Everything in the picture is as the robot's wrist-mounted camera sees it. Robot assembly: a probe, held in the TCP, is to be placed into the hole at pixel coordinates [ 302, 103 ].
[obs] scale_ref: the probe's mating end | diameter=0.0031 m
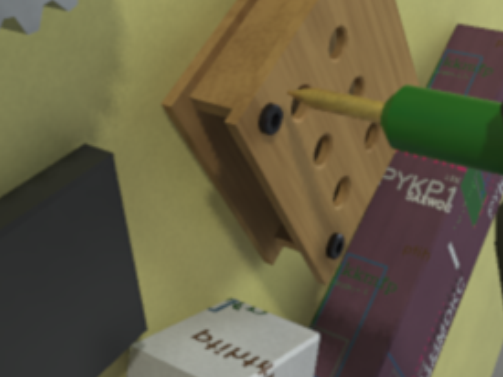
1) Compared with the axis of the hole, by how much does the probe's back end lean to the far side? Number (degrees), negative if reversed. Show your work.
If it were straight, the probe would be seen about 59° from end-on
It's seen about 57° from end-on
Its back end leans 59 - 57 = 2° to the near side, so its leading end points to the far side
Answer: -2
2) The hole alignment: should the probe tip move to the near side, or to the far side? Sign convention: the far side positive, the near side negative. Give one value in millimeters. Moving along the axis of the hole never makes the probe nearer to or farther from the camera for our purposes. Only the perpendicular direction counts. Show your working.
Leading end at [288, 92], hole at [302, 103]
Gap along the axis ≈ 1.9 mm
Pushed straight in, it lands at [277, 89]
Its miss has a component of 27.1 px to the near side
Scale that way ≈ 3.37 px/mm
Offset = 27.1 / 3.37 = 8.0 mm
Answer: +8.0
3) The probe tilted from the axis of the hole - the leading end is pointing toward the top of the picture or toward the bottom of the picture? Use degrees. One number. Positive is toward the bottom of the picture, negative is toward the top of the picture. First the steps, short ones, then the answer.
Leading end at [288, 92]
30 mm back along its center line: [480, 134]
If it were straight, that would be at [481, 140]
The difference has a component of 5.5 px toward the top of the picture
At about 7.79 px/mm, that's 5.5 / 7.79 = 0.7 mm
Its back end leans asin(0.7 / 30) = 1° that way, so its leading end points toward the bottom of the picture
Answer: +1
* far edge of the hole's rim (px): [310, 105]
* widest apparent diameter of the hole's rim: 35 px
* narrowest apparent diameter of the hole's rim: 17 px
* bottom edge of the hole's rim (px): [297, 120]
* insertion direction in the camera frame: [-0.86, -0.19, 0.48]
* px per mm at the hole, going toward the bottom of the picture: 6.4
